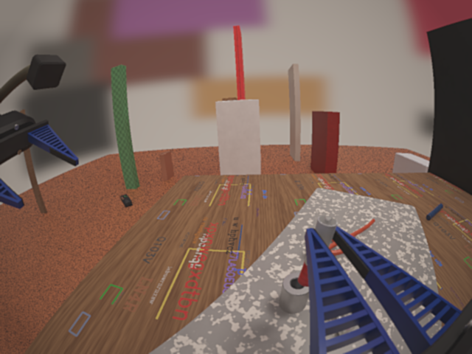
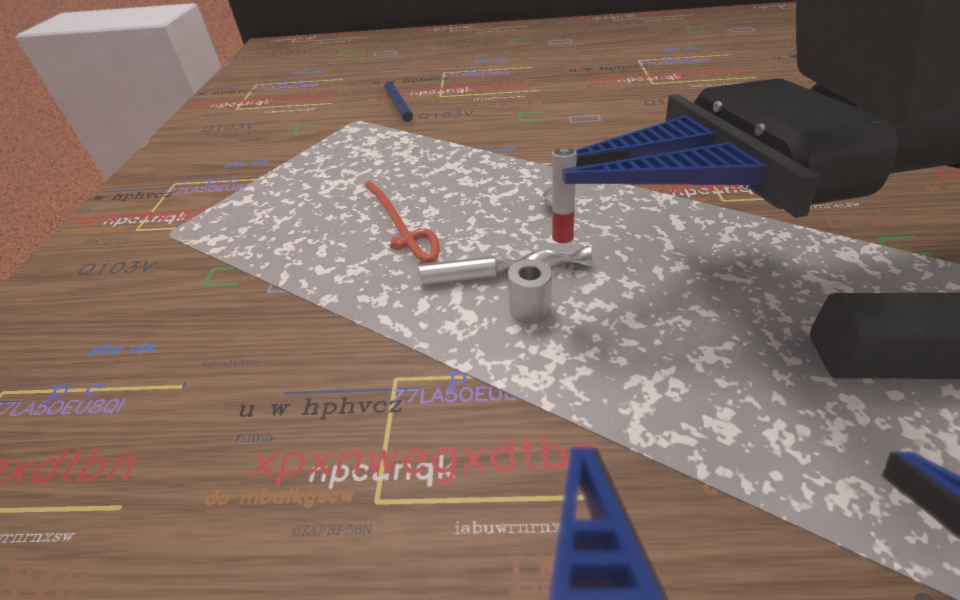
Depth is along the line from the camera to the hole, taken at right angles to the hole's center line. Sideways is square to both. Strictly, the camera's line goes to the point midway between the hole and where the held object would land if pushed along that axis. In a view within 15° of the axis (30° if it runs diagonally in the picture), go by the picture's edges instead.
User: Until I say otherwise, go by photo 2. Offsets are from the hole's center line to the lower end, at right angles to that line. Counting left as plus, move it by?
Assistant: 16 mm

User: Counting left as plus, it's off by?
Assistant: -16 mm

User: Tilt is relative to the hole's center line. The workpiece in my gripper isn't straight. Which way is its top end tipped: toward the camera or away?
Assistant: Away from the camera.

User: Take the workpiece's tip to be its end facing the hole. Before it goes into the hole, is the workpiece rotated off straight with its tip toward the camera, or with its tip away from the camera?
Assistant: It's rotated with its tip toward the camera.

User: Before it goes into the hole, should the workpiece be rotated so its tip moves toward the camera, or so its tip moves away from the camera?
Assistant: It should be rotated so its tip moves away from the camera.

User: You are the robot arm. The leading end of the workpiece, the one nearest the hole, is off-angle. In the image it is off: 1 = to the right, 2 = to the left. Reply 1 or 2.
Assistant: 1

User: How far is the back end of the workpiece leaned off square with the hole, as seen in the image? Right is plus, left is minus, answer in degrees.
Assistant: -2°
